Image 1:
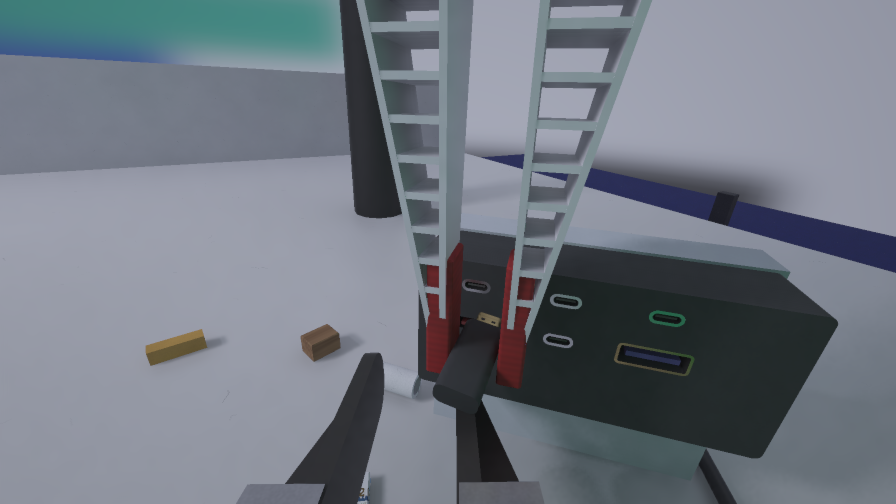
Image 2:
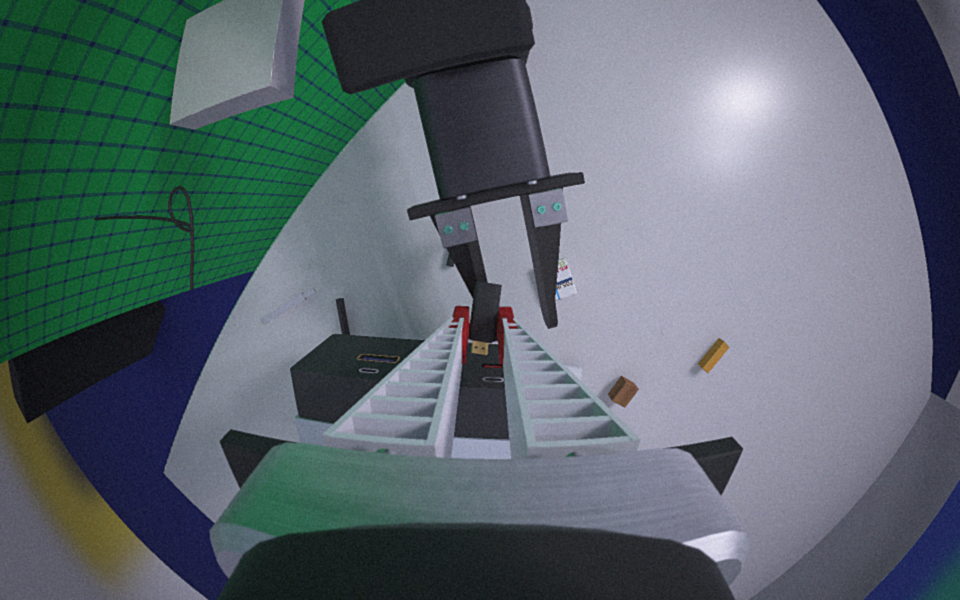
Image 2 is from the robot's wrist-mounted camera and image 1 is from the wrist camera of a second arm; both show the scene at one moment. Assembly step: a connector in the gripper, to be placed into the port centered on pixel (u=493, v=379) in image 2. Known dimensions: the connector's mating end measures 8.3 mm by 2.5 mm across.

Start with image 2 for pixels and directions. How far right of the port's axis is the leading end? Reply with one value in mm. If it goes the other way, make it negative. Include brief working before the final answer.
Leading end at (479, 353), port at (493, 379)
Gap along the axis ≈ 12.0 mm
Pushed straight in, it lands at (478, 375)
Its miss has a component of 15.4 px left
Scale that way ≈ 1.96 px/mm
Offset = 15.4 / 1.96 = 7.9 mm
Final answer: -7.9
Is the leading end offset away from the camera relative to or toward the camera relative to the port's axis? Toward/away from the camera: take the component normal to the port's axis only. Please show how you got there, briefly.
Image 2: leading end at (479, 353), port at (493, 379)
Image 1: leading end at (490, 317), port at (476, 286)
Let g be the gap along the axis, d the offset away from image 2's camera, and s the offset to the right in image 2
s ≈ -7.8 mm
In image 2 it looks 12.6 mm out along the axis: 0.9 g + 0.44 d + 0.01 s = 12.6
In image 1 it looks 7.9 mm out along the axis: 0.51 g + 0.83 d + 0.24 s = 7.9
Solving: g = 11.9 mm, d = 4.5 mm
Final answer: away
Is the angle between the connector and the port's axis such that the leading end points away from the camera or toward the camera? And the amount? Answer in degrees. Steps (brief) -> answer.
If it were straight, the connector would be seen about 68° from end-on
It's seen about 74° from end-on
Its back end leans 74 - 68 = 6° away from the camera, so its leading end points toward the camera
Final answer: toward, 6°
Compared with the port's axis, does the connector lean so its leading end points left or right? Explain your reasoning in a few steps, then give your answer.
Leading end at (479, 353)
30 mm back along its center line: (487, 294)
If it were straight, that would be at (481, 295)
The difference has a component of 5.4 px right
At about 2.07 px/mm, that's 5.4 / 2.07 = 2.6 mm
Its back end leans asin(2.6 / 30) = 5° that way, so its leading end points left
Final answer: left
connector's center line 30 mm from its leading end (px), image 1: (461, 383)
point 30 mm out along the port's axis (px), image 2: (496, 322)
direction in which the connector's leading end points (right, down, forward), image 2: [-0.13, 0.98, 0.13]
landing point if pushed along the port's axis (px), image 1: (495, 299)
